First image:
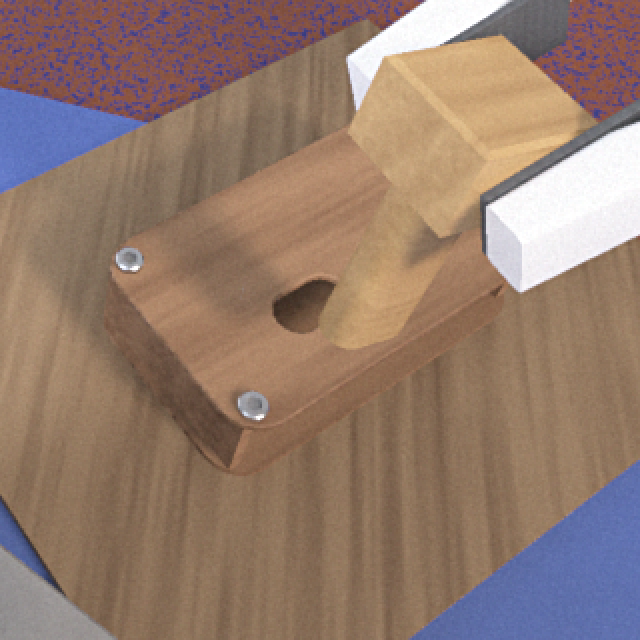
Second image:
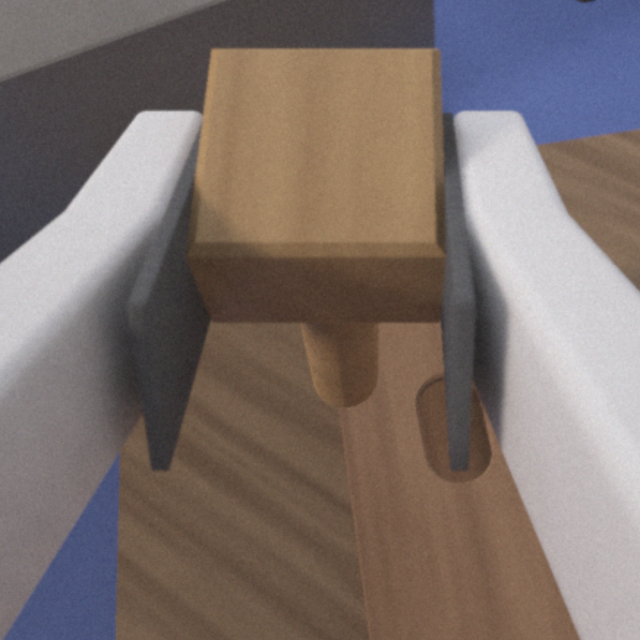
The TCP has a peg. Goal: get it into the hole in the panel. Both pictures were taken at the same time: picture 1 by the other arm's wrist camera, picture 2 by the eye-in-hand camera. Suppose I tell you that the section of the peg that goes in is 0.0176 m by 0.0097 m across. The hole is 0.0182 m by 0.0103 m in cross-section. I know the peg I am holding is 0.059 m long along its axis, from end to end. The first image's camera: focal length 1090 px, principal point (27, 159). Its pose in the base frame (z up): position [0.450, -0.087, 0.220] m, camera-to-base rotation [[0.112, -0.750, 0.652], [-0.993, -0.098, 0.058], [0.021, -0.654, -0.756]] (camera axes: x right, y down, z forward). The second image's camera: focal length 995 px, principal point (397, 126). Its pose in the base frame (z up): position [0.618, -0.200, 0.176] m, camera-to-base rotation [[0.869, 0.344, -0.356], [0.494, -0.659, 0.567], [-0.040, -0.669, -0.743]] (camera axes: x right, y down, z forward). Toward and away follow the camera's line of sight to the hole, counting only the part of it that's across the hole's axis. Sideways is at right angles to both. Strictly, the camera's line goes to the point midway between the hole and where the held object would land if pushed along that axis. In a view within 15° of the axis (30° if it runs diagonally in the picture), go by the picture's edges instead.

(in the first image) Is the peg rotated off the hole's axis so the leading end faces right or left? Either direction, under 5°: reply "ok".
ok
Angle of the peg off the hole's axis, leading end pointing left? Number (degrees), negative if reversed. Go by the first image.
4
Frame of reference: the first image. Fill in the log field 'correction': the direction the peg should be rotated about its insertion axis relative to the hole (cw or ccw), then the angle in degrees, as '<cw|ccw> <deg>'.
ccw 10
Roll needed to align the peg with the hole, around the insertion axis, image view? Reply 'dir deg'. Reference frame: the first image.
ccw 10
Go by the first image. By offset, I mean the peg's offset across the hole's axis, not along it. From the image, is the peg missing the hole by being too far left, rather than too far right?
No
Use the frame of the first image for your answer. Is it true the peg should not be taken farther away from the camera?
No
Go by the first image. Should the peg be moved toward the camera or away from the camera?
away from the camera
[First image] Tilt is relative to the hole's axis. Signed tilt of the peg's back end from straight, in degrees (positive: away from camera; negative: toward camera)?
+9°
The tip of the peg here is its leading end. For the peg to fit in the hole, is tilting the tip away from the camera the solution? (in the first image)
Yes
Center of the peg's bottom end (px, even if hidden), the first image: (359, 324)
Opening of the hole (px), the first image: (311, 302)
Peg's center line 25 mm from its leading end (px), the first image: (410, 237)
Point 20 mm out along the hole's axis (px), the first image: (333, 247)
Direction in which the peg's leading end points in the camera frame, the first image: [-0.15, 0.72, 0.68]
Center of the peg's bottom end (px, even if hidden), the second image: (346, 350)
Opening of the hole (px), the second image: (454, 426)
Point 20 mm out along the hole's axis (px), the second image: (454, 364)
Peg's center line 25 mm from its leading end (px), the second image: (337, 281)
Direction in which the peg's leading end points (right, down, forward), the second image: [0.00, 0.54, 0.84]
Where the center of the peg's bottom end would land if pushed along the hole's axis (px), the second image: (354, 404)
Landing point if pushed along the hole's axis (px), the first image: (337, 371)
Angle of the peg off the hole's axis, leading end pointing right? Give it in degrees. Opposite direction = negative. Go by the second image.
-2
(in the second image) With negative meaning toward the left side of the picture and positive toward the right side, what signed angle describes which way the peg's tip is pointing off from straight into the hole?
-2°
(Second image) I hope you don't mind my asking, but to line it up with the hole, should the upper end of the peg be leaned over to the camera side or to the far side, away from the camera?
Far side
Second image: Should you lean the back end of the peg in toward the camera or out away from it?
away
